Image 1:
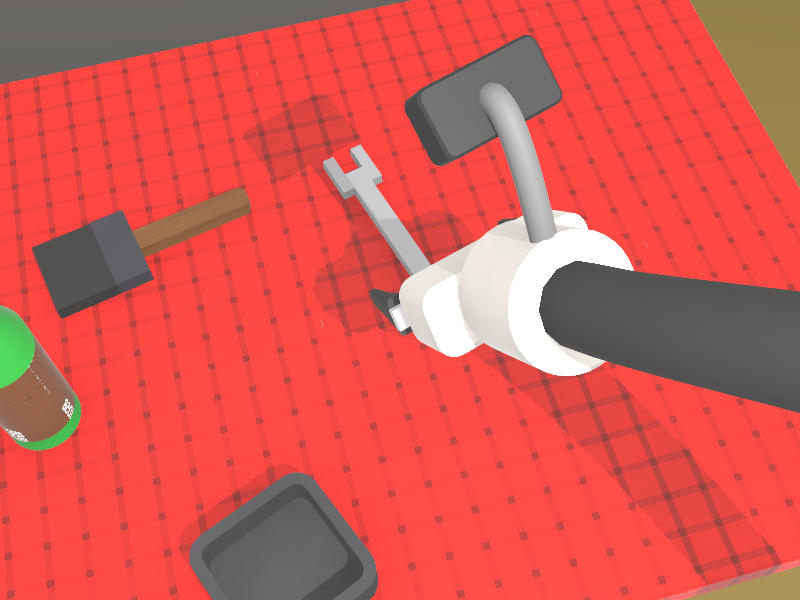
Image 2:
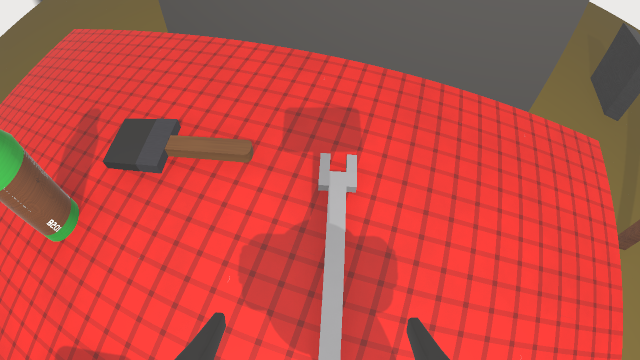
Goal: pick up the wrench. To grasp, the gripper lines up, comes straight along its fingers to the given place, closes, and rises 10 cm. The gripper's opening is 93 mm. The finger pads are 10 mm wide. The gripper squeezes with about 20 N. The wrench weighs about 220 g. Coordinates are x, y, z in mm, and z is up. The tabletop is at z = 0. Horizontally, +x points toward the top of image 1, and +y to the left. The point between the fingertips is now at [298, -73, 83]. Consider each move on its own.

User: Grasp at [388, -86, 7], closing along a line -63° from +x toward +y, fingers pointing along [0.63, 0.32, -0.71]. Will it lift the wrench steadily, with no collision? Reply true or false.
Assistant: false

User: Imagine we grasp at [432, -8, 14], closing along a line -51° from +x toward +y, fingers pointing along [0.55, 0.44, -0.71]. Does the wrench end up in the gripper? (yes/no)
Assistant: no

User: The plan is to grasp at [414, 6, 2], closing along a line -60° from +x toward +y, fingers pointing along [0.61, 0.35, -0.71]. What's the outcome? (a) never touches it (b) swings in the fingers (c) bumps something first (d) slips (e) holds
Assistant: c

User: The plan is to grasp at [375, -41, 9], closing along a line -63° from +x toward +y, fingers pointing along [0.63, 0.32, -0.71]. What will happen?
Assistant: It's held firmly, and lifts cleanly.

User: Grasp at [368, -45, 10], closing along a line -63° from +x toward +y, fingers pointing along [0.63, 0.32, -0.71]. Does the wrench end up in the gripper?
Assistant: Yes

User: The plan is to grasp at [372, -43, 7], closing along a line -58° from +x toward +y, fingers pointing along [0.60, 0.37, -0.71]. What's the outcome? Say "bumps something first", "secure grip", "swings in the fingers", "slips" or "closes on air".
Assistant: secure grip

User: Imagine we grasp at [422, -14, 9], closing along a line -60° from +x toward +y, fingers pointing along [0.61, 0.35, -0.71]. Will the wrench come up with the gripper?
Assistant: Yes.

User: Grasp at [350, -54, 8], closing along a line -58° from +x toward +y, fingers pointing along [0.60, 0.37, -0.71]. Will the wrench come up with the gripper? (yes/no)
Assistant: yes
